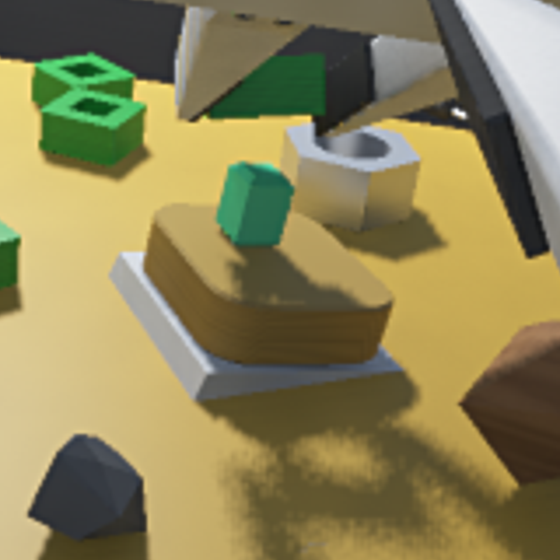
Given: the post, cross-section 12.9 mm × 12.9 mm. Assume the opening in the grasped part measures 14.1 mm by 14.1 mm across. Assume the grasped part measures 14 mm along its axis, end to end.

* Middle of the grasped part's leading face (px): [261, 115]
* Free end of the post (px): [263, 169]
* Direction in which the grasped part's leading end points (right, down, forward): [0.05, 0.99, 0.12]
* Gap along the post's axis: 14.1 mm
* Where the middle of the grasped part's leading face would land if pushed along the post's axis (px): [247, 168]

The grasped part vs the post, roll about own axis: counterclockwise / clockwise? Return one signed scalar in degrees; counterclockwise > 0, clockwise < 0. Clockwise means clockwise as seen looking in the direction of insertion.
-21

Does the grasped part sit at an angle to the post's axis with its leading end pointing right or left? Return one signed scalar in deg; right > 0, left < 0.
17

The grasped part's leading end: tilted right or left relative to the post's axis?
Right

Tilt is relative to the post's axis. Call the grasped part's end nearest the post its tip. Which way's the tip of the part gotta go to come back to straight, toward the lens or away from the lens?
Away

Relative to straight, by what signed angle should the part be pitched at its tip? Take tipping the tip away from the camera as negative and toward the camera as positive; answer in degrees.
-14°

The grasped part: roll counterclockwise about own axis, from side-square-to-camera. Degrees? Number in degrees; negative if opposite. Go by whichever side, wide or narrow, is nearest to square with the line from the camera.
7

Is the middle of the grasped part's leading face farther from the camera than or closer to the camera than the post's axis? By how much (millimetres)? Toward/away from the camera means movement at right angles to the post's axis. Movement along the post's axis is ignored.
Can't tell exactly from this view: probably between 12.0 mm closer and 0.0 mm. I'd look again from closer, or from another side.

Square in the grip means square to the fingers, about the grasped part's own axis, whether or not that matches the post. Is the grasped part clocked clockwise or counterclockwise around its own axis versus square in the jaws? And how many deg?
19° clockwise
